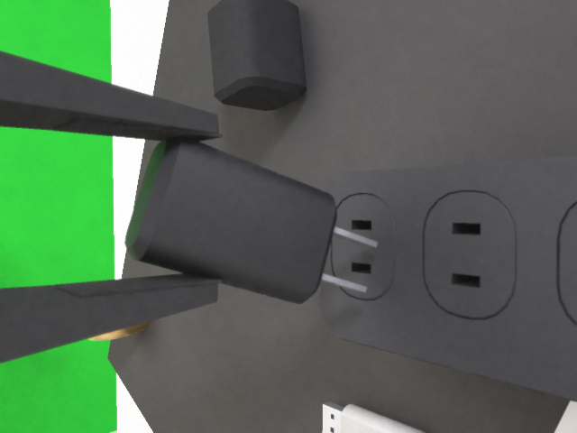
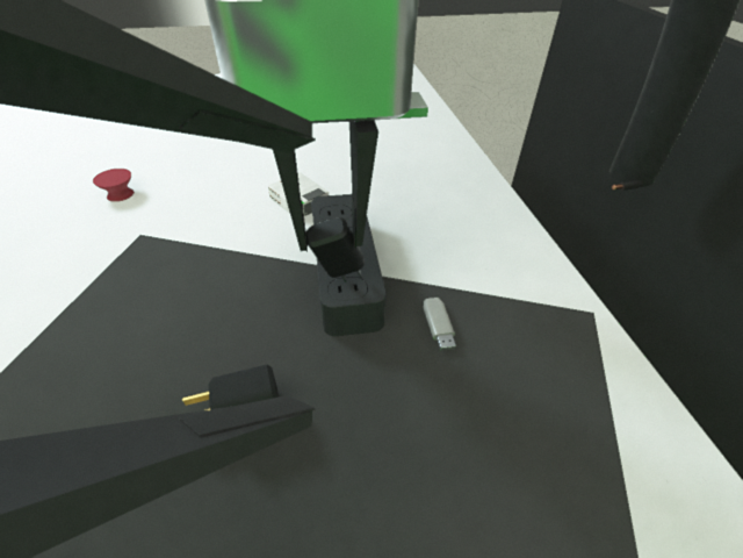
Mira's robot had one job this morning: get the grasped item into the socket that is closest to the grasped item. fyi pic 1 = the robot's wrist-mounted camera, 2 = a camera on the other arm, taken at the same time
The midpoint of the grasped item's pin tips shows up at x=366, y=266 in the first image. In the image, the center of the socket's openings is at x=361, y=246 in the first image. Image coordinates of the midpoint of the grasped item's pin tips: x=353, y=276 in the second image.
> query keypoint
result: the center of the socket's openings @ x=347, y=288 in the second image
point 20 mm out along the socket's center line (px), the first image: x=311, y=249
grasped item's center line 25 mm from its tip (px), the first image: x=290, y=241
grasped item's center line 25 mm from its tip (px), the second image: x=343, y=260
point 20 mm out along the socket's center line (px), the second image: x=347, y=269
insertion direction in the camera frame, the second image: [-0.01, 0.71, 0.70]
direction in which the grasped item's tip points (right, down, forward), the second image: [0.26, 0.48, 0.84]
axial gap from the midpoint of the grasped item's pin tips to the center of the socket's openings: 5.4 mm
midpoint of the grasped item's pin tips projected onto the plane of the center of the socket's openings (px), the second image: x=353, y=281
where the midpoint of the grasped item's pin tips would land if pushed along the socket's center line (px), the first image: x=378, y=265

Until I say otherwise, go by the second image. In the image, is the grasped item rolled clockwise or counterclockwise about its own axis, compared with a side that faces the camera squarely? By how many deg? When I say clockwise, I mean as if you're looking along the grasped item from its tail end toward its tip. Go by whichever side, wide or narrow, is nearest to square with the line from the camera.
16.8° clockwise

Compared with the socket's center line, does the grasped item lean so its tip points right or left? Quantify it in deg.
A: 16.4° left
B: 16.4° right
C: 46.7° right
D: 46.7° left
B

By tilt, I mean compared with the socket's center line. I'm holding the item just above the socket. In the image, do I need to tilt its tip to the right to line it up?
No

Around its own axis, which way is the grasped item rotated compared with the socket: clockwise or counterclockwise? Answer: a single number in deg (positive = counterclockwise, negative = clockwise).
0.0

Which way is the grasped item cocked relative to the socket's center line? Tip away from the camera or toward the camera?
away

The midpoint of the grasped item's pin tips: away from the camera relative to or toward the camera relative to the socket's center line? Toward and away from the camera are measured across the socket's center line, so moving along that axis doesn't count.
away

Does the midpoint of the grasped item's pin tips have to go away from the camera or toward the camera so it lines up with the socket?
toward

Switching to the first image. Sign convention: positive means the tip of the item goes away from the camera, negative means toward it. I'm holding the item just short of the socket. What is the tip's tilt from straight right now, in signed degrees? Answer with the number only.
-10.7
